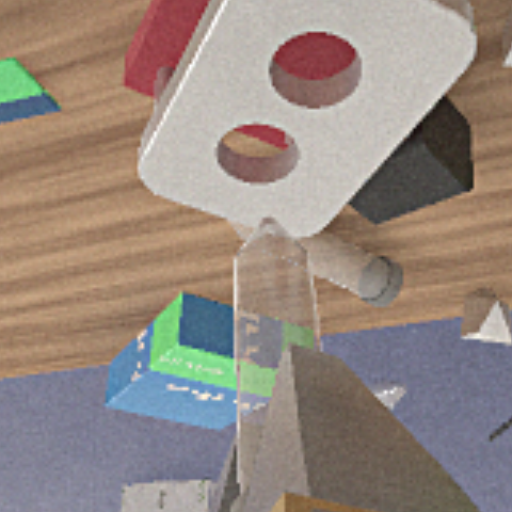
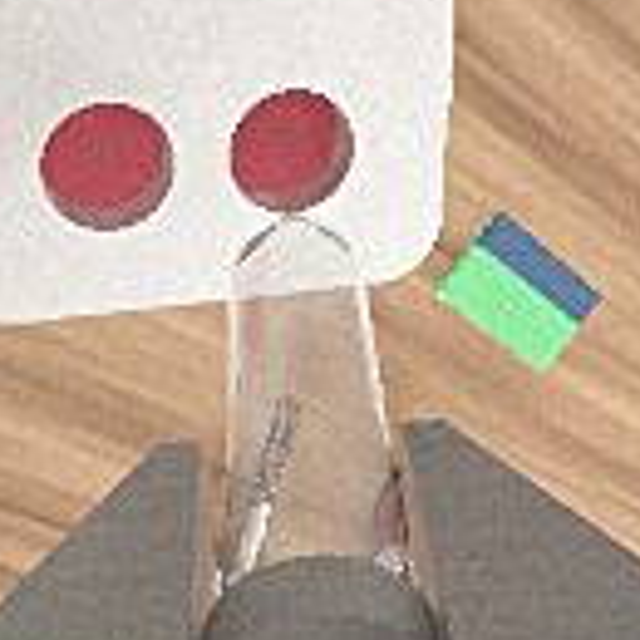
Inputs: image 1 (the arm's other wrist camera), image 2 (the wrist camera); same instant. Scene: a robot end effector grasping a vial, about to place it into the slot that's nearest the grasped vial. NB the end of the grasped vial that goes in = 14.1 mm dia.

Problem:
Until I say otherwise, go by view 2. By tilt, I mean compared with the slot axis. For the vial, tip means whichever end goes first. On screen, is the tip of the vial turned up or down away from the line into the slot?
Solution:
up
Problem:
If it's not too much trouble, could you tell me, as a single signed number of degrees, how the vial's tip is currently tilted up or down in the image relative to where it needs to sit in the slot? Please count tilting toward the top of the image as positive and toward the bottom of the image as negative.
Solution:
+4°
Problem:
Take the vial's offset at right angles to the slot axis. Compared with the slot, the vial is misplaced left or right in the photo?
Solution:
Left
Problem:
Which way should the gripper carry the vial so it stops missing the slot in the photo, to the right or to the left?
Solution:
It should carry it to the right.
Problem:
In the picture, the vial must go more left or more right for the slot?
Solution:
More right
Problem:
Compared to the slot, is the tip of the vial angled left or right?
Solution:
Right.
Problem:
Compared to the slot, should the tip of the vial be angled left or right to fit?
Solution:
Left.
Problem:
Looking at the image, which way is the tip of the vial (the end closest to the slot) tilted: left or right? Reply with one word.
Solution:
right
